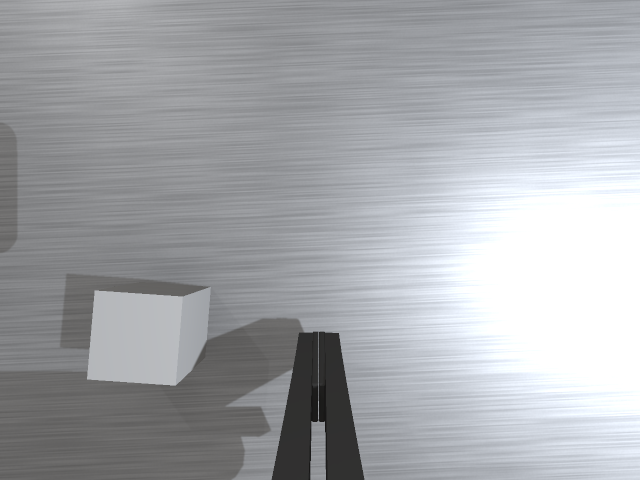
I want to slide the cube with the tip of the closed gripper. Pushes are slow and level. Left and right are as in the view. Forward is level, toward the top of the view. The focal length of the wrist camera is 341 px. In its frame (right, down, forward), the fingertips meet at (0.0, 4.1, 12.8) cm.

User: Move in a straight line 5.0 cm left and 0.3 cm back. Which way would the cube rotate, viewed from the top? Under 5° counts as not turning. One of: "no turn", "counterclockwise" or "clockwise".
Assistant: clockwise
